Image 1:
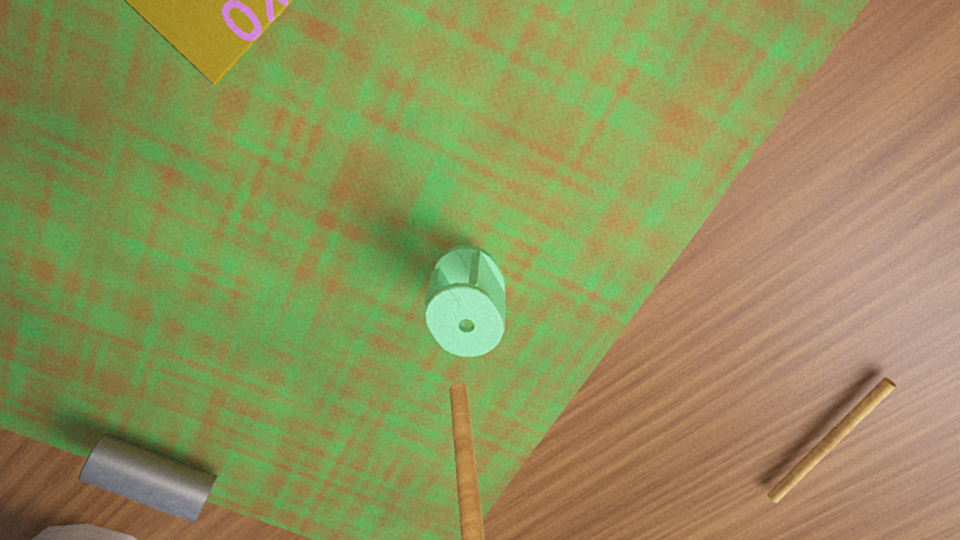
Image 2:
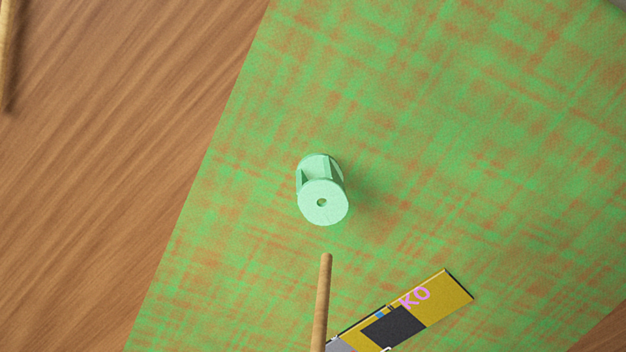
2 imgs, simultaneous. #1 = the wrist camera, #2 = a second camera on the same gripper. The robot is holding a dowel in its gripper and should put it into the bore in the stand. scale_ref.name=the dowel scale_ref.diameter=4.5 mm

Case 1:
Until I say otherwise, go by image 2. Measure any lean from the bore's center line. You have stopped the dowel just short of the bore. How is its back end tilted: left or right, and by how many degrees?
Left, 8°
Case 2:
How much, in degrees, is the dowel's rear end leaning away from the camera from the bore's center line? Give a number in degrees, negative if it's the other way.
-1
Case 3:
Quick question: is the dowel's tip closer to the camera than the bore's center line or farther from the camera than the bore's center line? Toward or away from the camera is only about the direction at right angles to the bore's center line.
farther
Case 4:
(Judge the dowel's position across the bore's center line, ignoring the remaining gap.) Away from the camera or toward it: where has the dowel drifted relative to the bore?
Away from it
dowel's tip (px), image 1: [458, 389]
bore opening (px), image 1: [466, 325]
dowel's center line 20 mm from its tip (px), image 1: [464, 446]
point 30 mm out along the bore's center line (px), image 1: [459, 390]
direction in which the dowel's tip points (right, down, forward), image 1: [-0.09, -0.50, 0.86]
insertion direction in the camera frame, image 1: [0.05, -0.49, 0.87]
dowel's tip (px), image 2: [326, 257]
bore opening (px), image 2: [321, 202]
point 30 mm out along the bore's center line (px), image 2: [326, 244]
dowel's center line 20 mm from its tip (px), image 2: [323, 293]
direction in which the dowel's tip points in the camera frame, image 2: [0.09, -0.49, 0.87]
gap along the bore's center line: 0.0335 m
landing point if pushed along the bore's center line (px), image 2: [321, 208]
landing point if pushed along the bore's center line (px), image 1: [466, 316]
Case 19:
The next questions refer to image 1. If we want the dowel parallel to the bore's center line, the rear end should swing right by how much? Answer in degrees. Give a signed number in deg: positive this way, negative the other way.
-8
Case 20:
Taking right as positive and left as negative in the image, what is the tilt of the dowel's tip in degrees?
-8°
